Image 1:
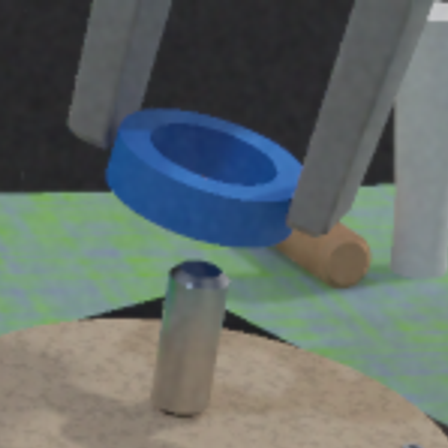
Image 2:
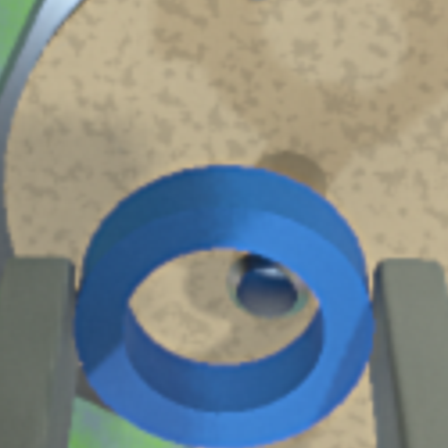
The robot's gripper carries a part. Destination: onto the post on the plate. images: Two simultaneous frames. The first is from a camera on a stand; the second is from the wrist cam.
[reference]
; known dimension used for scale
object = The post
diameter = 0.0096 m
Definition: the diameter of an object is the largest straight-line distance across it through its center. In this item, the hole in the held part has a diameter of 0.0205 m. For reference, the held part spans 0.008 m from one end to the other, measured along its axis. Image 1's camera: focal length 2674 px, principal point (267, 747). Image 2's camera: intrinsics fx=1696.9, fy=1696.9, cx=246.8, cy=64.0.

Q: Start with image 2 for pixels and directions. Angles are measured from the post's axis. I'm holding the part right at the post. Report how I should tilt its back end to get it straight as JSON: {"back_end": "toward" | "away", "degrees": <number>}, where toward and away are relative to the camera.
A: {"back_end": "away", "degrees": 2}
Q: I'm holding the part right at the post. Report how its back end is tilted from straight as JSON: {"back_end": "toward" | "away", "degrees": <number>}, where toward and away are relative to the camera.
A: {"back_end": "toward", "degrees": 2}
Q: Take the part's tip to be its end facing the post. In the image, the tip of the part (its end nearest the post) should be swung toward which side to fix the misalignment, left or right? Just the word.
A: right
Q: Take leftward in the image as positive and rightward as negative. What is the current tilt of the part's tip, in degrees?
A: 8°
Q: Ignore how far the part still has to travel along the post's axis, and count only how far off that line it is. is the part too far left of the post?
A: yes
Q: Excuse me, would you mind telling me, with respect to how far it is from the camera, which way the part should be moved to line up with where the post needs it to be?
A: Farther from the camera
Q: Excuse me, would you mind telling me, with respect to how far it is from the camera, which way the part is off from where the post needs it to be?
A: Too near the camera
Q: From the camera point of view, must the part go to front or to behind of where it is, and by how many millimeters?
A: To behind, 6 mm
